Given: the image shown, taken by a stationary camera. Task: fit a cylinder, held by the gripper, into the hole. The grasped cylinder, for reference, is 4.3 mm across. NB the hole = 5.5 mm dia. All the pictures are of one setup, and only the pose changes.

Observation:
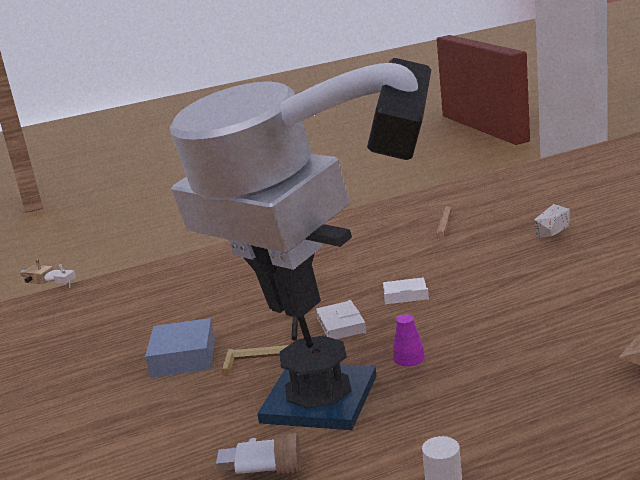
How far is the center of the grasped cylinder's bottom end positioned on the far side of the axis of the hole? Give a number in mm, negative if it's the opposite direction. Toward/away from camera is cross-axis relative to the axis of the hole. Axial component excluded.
-2.5

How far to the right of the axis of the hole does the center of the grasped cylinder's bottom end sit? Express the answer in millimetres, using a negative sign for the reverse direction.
-3.0

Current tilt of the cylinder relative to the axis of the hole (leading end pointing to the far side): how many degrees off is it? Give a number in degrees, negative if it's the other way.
5
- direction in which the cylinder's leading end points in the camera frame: [0.25, 0.85, 0.46]

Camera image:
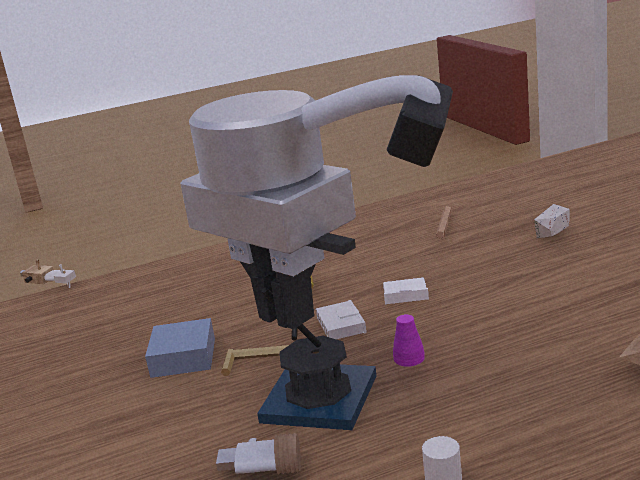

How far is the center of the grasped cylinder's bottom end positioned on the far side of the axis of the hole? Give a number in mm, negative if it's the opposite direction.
-2.6

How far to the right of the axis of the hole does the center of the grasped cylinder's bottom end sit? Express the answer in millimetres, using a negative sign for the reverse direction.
2.7

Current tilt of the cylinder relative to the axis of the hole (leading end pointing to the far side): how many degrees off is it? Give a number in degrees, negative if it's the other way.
17
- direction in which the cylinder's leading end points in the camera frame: [0.54, 0.61, 0.58]

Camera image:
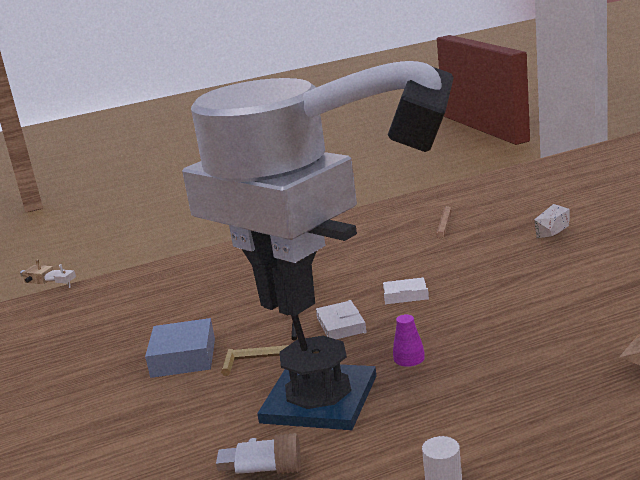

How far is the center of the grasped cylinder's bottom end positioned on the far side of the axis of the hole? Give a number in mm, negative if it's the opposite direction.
-6.8

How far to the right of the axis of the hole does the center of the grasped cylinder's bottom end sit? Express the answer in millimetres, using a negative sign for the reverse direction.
-6.7

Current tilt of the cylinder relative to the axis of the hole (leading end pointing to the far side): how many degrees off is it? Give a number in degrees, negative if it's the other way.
-1
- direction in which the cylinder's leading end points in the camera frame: [0.25, 0.90, 0.37]

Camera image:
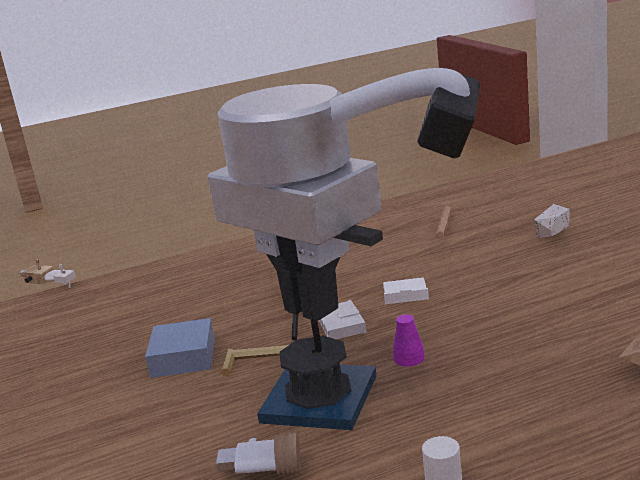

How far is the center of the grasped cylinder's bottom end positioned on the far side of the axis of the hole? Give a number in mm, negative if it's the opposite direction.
-0.9

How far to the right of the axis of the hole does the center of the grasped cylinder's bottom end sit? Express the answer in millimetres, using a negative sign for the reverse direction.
2.1

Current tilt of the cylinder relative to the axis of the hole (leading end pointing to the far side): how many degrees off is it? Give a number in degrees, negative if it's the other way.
6
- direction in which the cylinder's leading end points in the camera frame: [0.13, 0.87, 0.48]

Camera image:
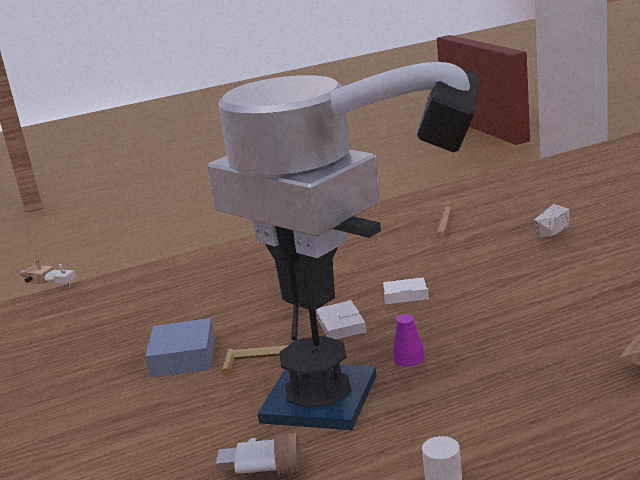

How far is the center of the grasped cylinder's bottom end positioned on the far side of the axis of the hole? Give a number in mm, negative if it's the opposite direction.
0.8

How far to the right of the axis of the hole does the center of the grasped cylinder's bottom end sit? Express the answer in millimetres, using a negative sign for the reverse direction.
1.2

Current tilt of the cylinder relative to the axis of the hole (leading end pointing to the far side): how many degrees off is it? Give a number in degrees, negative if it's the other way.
-1
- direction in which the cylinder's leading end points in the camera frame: [0.11, 0.92, 0.36]

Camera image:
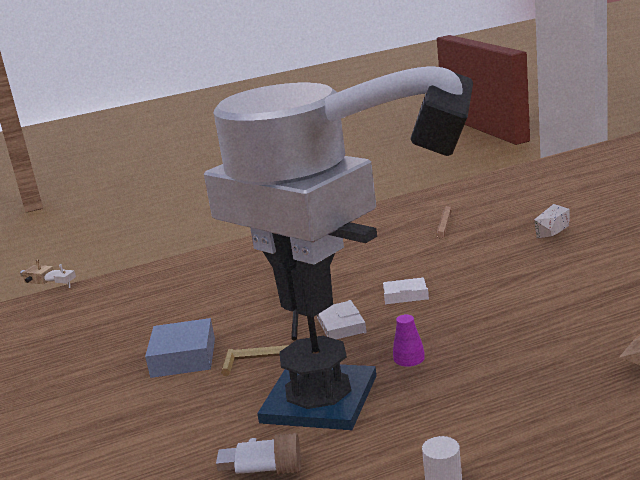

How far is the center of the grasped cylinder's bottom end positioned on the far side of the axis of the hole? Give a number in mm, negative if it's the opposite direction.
0.0

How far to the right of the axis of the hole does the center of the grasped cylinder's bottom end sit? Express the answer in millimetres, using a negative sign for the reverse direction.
0.0

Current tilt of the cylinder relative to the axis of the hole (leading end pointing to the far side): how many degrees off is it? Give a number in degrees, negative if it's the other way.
0
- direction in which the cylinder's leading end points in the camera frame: [0.13, 0.91, 0.38]

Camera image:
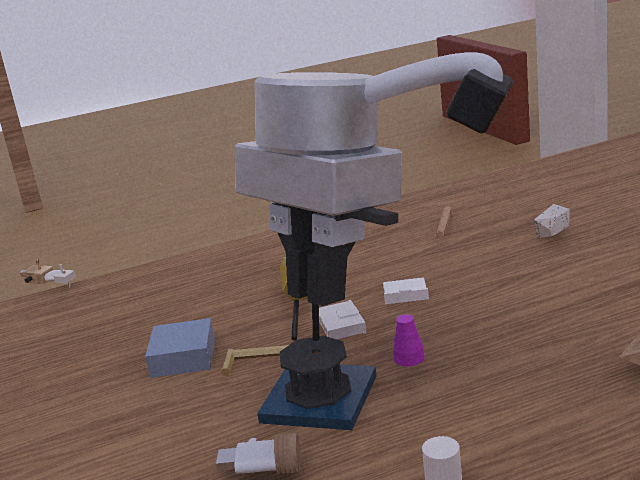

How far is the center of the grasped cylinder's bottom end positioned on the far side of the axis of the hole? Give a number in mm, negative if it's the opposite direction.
-2.4

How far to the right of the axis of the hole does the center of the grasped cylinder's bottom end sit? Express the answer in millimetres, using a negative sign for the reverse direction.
1.4

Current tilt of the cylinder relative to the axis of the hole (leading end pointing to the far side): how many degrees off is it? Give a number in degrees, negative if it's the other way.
7
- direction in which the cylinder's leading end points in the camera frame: [0.02, 0.87, 0.49]

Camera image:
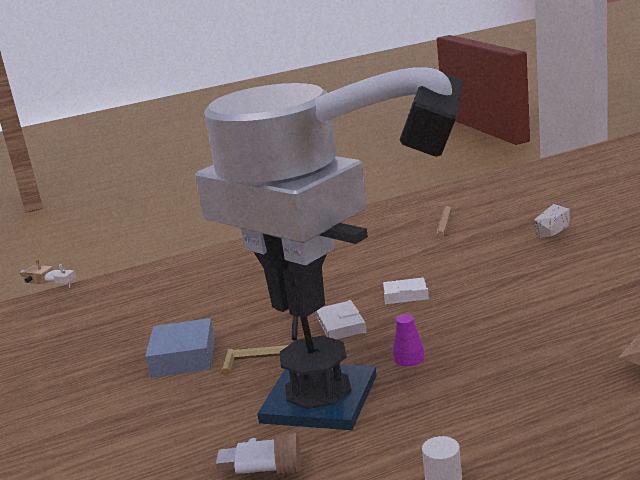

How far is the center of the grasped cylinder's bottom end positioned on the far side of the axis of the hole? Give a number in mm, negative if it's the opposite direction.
-1.3

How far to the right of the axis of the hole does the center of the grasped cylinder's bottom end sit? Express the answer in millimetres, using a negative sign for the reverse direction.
-2.9

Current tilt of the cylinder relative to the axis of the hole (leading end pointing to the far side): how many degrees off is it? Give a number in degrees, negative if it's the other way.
-2
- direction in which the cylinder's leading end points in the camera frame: [0.19, 0.92, 0.35]
